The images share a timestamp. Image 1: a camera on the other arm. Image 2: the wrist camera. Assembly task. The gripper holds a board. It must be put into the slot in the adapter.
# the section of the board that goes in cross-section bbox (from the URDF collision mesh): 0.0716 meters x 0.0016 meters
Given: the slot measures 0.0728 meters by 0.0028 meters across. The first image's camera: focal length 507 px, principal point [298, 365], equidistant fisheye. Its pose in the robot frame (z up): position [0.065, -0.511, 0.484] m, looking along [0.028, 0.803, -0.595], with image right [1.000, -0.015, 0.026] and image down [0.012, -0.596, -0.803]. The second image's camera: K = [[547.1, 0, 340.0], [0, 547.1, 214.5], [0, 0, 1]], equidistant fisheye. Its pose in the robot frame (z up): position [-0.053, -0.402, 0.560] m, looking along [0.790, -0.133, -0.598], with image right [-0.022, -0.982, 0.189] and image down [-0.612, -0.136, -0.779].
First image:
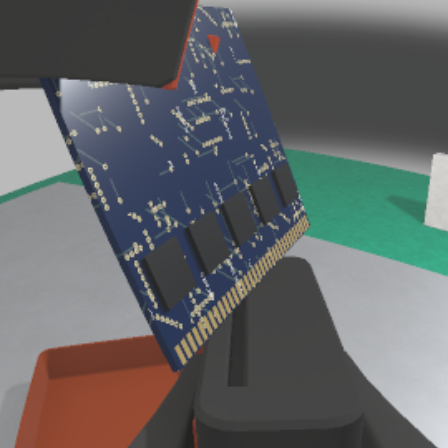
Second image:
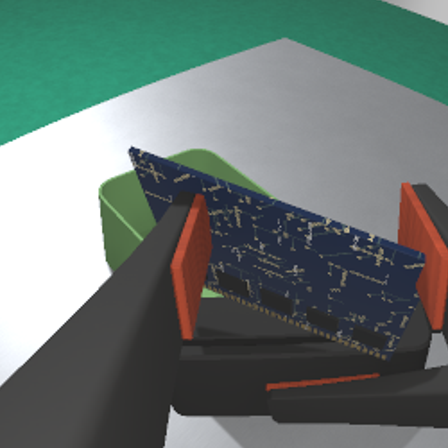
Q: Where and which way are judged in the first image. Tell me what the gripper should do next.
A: Swing the board's tail end 20.2° to the right, pivoting on its leading end. Turn it 25.5° anticlockwise, as seen from its tail end. Move the board 4.4 mm to the left. Then guide it straight in.

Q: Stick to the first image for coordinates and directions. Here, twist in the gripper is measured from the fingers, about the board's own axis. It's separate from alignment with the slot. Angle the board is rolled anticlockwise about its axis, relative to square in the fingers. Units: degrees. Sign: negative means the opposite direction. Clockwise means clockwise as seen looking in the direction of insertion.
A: -25.5

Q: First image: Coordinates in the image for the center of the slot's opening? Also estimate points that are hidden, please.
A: [239, 304]

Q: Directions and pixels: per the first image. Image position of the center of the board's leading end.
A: [258, 281]

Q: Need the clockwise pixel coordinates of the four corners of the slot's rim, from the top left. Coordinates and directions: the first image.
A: [236, 260], [246, 260], [244, 383], [227, 383]

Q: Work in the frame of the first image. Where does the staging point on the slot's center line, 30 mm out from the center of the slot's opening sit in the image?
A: [237, 171]

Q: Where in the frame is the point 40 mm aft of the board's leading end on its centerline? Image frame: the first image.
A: [191, 111]

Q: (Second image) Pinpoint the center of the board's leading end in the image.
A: [281, 317]

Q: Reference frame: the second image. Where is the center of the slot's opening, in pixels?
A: [281, 339]

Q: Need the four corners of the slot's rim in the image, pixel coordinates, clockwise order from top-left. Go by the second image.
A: [168, 338], [395, 330], [396, 337], [167, 345]

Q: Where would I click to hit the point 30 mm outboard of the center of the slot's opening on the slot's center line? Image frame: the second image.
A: [277, 270]

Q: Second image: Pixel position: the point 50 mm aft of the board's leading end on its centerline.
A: [273, 237]

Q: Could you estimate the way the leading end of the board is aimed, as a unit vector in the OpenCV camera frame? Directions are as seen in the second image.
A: [-0.06, 0.53, 0.84]

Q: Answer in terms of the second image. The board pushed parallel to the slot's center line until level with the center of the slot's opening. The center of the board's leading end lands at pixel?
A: [281, 328]

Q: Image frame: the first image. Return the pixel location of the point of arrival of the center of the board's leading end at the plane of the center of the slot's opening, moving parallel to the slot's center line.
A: [258, 304]
